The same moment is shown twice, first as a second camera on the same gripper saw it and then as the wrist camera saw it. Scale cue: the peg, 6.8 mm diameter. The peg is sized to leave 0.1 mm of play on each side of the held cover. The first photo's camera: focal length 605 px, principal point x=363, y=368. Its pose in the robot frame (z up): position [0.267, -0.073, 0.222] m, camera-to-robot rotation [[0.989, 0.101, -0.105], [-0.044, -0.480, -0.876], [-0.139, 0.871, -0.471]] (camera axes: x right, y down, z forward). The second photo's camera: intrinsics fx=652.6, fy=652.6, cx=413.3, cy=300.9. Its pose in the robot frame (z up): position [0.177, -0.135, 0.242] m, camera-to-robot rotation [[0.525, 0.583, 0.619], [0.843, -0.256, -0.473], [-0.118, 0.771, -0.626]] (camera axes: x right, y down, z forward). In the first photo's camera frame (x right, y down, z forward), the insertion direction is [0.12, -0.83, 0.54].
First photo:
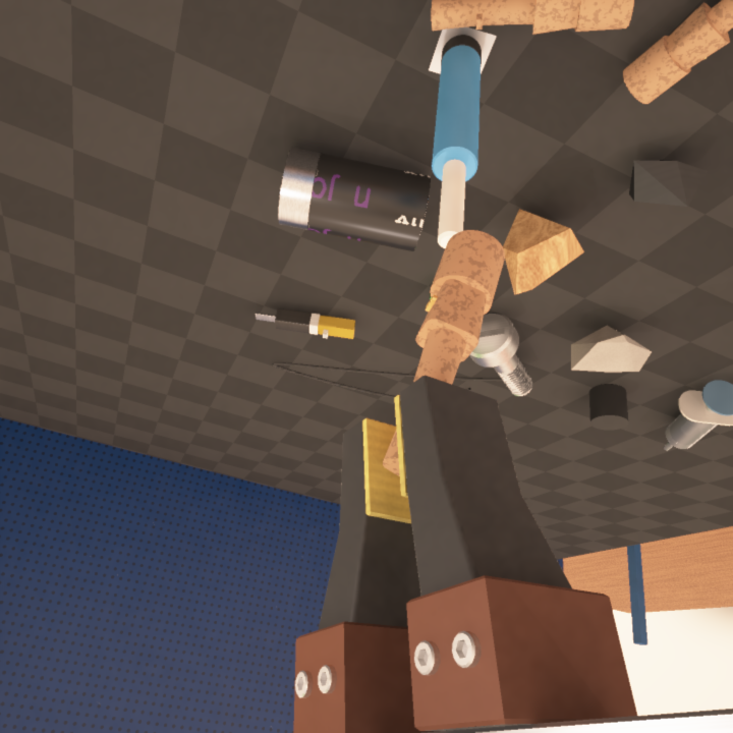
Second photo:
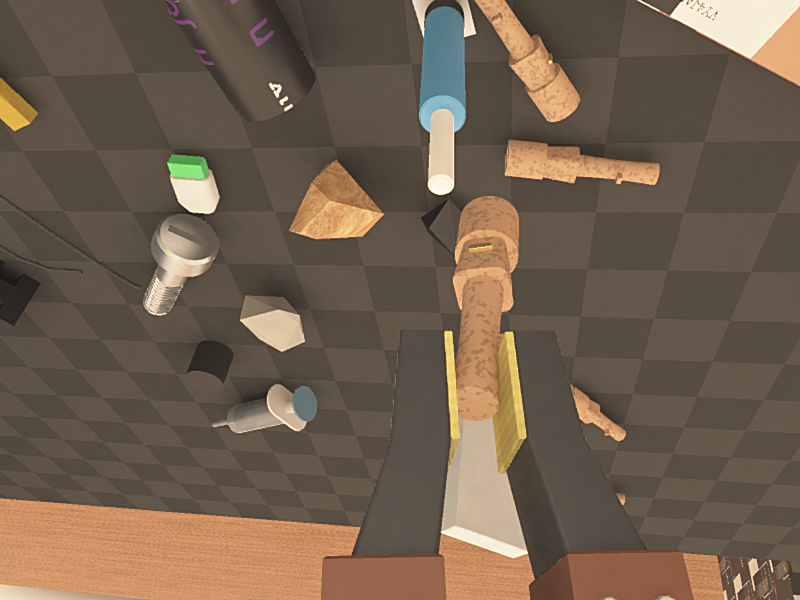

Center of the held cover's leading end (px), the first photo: x=475, y=252
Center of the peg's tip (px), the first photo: x=449, y=242
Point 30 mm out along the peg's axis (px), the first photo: x=444, y=330
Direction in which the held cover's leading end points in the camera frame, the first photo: [0.32, -0.79, 0.52]
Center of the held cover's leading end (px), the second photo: x=489, y=221
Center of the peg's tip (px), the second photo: x=440, y=186
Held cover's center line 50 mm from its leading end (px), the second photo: x=477, y=360
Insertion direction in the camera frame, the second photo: [0.04, -0.76, 0.65]
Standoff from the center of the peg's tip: 13.5 mm
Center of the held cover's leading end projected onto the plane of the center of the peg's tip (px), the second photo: x=487, y=186
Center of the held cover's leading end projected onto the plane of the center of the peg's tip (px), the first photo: x=476, y=214
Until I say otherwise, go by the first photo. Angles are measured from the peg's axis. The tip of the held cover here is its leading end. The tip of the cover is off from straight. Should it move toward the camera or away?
toward
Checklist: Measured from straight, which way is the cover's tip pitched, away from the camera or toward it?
The tip is pitched 2° away from the camera.
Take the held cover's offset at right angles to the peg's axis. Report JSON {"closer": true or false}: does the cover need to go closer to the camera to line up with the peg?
{"closer": false}
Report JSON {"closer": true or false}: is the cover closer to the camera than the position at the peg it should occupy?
{"closer": true}
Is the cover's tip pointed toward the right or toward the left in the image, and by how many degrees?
Toward the right, 12°
